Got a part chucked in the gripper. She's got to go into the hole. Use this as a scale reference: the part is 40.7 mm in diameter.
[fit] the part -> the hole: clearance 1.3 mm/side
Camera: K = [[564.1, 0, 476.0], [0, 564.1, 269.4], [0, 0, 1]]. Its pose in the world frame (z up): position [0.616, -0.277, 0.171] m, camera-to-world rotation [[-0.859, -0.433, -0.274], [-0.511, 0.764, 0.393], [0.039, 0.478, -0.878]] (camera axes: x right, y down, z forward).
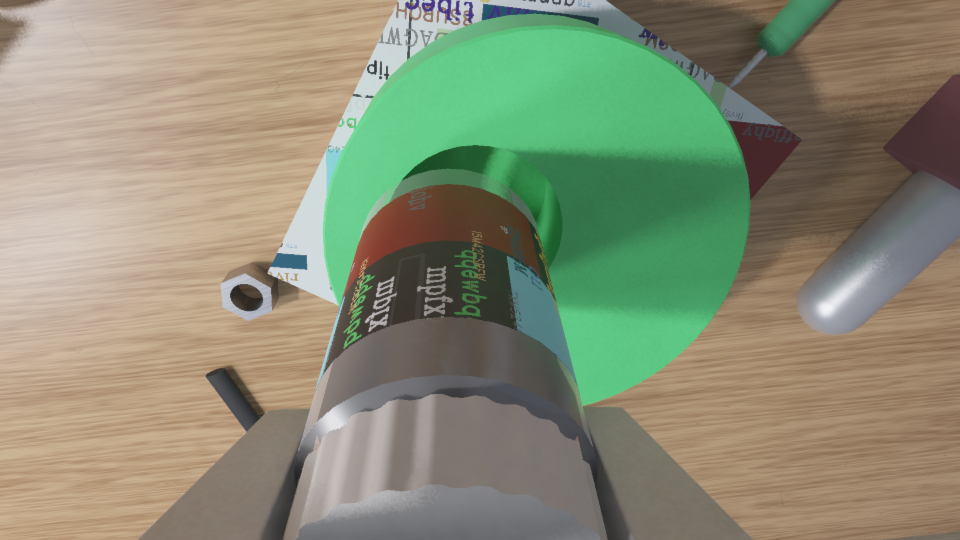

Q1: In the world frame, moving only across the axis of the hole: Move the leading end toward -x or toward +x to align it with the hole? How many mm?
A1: 4.9 mm -x
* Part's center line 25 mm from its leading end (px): [450, 314]
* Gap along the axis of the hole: 8.7 mm
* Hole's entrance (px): [474, 232]
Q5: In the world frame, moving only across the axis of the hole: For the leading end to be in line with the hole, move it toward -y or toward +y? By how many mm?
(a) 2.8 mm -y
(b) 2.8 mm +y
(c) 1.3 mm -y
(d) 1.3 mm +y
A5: a
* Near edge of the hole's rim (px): [471, 145]
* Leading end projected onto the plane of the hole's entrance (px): [451, 232]
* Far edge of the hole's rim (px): [476, 307]
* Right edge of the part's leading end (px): [530, 245]
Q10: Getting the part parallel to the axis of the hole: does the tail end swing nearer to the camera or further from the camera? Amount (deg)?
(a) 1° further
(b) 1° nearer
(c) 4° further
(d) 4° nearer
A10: d
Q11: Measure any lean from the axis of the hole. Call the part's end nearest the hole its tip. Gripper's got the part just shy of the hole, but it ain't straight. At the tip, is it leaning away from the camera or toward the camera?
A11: Toward
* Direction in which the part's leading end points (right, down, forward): [-0.03, -0.54, 0.84]
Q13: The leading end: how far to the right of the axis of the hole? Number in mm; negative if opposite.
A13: -5.7
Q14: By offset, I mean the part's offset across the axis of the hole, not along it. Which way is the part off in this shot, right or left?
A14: It's off to the left.
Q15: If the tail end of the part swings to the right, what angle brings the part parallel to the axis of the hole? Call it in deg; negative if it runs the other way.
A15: +1
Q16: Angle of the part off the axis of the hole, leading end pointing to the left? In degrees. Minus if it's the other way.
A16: -1
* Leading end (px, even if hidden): [451, 248]
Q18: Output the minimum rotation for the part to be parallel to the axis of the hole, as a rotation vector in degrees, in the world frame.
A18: [4, 2, 0]
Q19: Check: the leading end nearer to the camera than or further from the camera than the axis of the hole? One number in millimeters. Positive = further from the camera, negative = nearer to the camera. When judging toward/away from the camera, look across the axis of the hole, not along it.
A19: -0.2
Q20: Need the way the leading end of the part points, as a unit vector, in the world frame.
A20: [0.03, -0.07, -1.00]
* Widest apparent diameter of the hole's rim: 177 px
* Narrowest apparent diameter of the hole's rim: 161 px
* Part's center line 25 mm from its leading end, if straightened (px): [450, 306]
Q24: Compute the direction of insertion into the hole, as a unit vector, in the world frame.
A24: [0.00, 0.00, -1.00]
